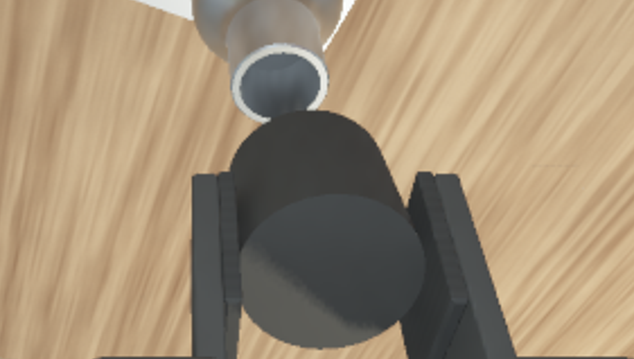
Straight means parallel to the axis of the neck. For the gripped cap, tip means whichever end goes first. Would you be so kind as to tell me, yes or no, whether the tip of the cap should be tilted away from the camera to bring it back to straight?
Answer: No
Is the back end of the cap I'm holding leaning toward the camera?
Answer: Yes.
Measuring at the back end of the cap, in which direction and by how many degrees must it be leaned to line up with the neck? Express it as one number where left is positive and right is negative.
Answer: +2°
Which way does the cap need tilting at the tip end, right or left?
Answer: Right
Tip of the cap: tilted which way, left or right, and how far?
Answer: 2° to the left
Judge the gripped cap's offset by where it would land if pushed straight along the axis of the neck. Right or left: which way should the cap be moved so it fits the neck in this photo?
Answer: left
